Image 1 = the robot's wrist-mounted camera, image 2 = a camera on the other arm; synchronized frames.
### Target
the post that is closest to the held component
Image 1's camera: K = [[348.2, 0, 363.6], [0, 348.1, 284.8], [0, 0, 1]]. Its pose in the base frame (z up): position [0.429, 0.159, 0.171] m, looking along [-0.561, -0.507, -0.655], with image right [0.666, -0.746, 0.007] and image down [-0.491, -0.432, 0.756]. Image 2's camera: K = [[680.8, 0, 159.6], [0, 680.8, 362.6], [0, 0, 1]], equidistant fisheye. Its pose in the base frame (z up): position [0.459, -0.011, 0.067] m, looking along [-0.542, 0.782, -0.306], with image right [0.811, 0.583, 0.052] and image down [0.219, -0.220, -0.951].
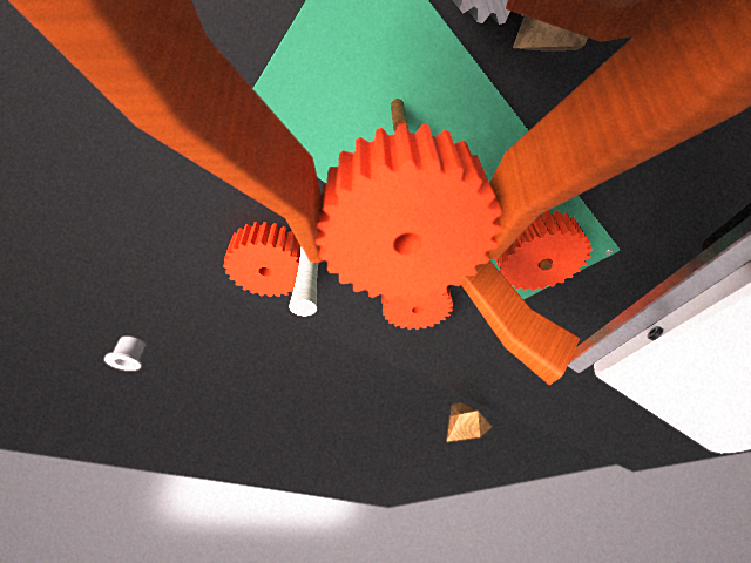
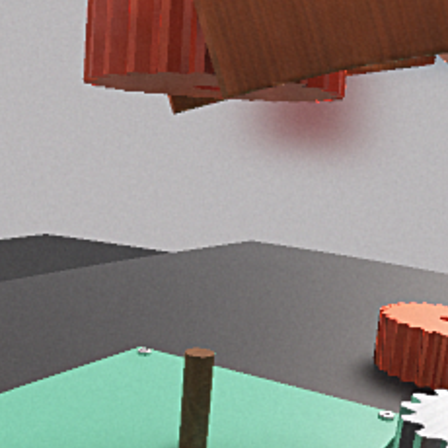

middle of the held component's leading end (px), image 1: [402, 204]
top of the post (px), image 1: [400, 127]
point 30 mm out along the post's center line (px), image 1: [407, 165]
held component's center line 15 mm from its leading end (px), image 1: [406, 236]
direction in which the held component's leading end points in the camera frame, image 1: [-0.01, -0.76, 0.65]
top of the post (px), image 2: [199, 352]
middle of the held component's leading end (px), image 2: [213, 88]
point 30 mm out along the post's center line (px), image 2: [209, 204]
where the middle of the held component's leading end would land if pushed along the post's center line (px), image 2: [197, 347]
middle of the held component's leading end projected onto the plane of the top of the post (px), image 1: [392, 127]

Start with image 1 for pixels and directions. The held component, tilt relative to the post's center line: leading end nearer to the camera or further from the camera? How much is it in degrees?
0.0 degrees

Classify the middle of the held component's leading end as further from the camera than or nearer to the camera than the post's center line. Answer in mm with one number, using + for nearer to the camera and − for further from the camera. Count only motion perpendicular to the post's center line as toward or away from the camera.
0.8
